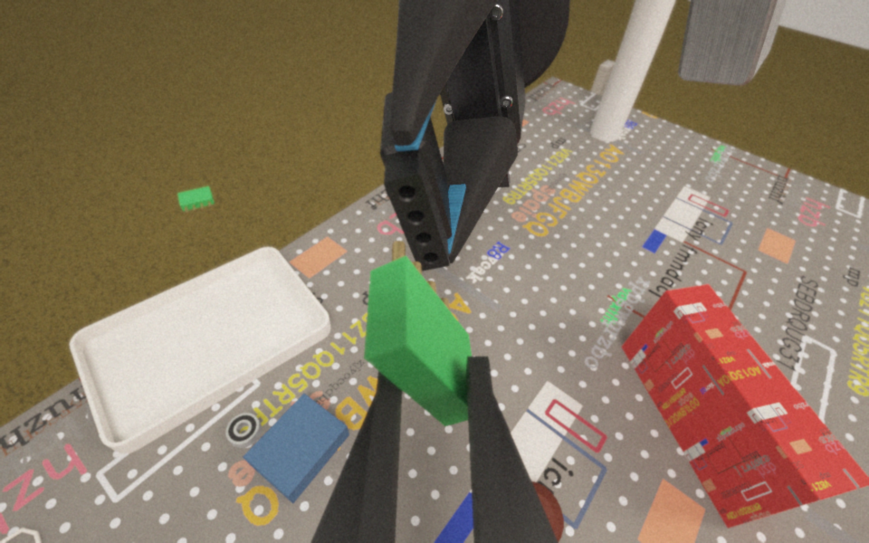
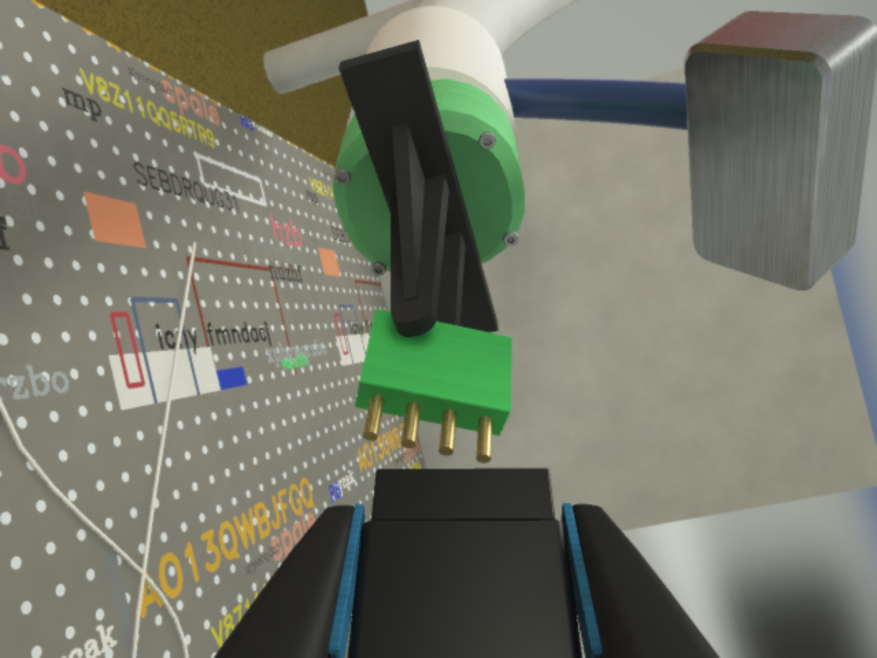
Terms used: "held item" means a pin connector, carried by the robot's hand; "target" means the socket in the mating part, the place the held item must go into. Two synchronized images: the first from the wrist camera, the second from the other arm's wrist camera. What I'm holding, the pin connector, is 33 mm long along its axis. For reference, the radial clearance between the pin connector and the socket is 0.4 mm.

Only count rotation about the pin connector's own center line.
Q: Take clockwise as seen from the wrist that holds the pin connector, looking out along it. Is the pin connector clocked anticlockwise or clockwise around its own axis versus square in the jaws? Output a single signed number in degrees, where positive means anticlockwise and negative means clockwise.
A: 28
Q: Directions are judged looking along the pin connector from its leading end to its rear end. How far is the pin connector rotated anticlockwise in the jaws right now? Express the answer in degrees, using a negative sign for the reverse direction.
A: -28
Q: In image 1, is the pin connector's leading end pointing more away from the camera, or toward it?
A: Away
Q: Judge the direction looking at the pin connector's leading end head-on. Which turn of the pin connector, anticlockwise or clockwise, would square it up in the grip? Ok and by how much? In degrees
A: Anticlockwise, 28 deg
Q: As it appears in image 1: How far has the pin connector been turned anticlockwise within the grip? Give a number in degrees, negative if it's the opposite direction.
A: 28
